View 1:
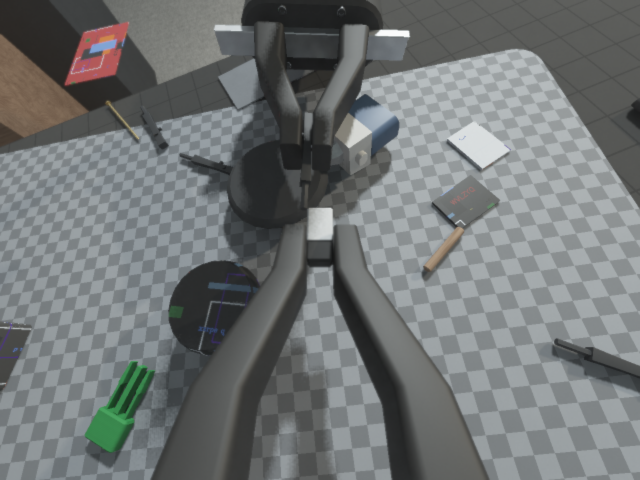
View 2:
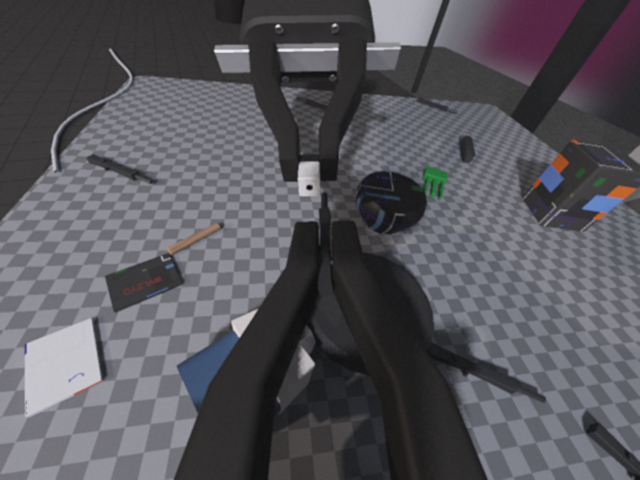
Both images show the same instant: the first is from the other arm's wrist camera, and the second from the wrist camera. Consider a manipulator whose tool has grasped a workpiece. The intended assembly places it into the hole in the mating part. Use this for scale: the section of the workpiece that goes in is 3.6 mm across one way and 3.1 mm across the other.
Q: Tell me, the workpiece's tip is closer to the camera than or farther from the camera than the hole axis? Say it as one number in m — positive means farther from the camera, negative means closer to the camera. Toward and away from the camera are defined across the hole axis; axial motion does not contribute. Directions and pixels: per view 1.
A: 0.0022
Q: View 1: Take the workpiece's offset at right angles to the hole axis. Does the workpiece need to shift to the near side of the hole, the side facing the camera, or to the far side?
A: near
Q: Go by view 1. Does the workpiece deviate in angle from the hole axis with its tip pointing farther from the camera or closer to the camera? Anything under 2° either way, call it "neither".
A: neither
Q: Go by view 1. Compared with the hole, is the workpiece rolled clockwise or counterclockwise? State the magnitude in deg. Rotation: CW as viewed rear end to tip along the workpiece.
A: Can't tell exactly from this view: somewhere between 18.0° clockwise and 22.0° counterclockwise. A closer look or another angle would help.
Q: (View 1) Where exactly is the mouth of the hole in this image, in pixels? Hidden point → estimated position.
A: (320, 213)
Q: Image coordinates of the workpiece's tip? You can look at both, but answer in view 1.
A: (303, 209)
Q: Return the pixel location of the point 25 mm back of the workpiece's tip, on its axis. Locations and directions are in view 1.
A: (306, 164)
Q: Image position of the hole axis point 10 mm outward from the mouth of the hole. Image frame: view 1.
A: (320, 194)
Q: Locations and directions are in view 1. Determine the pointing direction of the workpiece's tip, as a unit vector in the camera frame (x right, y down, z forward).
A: [-0.02, 0.93, -0.37]
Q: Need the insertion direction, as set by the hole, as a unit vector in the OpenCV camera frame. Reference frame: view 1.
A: [0.00, 0.94, -0.35]
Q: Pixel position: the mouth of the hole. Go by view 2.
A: (309, 187)
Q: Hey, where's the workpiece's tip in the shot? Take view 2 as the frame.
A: (324, 194)
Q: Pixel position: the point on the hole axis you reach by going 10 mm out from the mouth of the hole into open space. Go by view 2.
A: (309, 200)
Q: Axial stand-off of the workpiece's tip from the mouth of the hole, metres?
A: 0.0033 m
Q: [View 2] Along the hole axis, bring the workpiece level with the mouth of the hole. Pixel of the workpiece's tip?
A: (324, 190)
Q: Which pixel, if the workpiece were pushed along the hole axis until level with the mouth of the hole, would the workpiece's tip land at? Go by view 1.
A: (303, 215)
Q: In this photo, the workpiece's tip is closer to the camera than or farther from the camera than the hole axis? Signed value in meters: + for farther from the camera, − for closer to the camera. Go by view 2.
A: 0.0020
